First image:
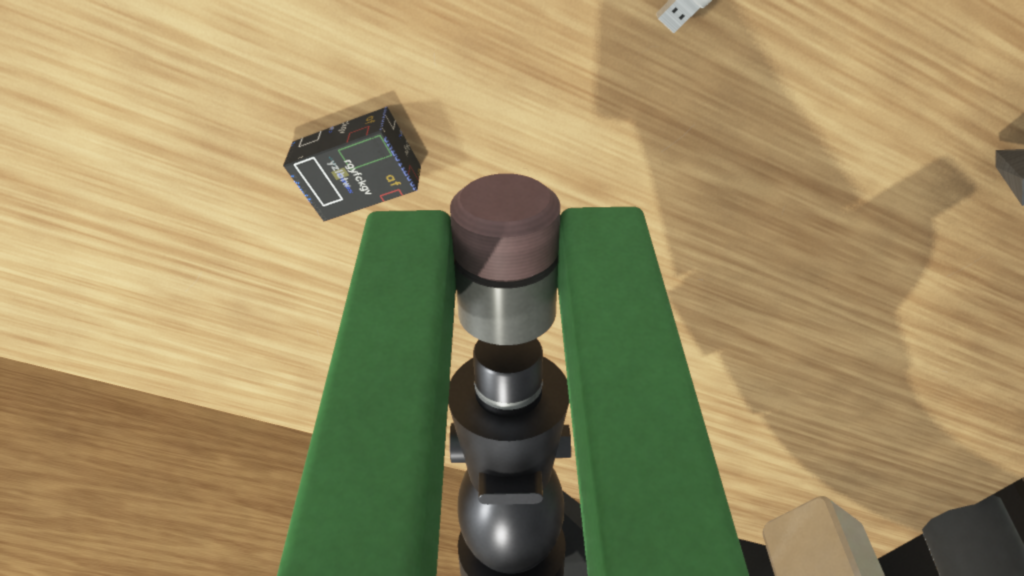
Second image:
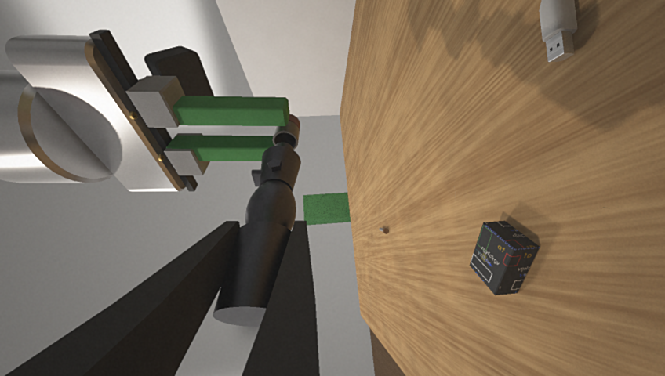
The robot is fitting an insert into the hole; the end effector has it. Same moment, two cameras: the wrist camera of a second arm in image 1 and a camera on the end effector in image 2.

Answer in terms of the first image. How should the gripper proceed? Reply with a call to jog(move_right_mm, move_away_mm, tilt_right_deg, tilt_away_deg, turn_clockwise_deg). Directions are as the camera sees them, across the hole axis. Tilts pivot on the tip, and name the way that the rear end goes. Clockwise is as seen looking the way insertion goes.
jog(0.0, 0.0, 0, 0, 0)
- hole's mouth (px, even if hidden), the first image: (507, 312)
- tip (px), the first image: (507, 349)
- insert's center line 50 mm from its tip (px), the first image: (510, 505)
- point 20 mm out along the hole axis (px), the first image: (508, 389)
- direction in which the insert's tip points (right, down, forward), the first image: [-0.01, -0.77, -0.63]
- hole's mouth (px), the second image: (285, 141)
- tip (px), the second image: (283, 149)
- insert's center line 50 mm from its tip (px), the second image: (272, 210)
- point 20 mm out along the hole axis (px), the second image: (281, 160)
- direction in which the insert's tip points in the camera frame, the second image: [-0.02, -0.73, 0.68]
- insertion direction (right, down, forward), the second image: [-0.02, -0.73, 0.68]
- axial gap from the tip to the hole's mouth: 9.0 mm
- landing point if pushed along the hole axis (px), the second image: (285, 141)
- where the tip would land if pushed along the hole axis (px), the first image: (507, 312)
